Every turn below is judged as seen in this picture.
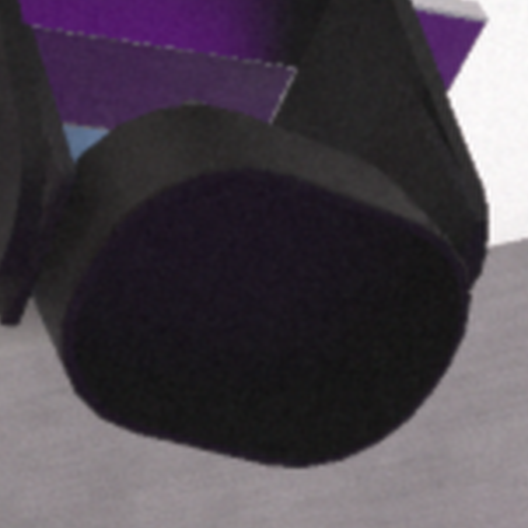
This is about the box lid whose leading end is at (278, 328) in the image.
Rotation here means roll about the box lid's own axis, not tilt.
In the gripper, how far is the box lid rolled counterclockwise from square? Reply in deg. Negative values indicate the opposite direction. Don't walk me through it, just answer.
-13
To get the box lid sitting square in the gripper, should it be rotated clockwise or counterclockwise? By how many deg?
13 deg counterclockwise
